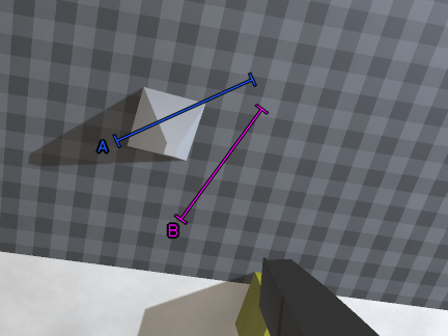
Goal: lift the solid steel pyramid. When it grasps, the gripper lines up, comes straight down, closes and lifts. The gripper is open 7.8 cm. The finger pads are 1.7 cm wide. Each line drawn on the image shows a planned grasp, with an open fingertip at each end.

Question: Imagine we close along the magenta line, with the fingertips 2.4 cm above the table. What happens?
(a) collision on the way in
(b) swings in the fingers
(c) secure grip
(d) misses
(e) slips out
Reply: d
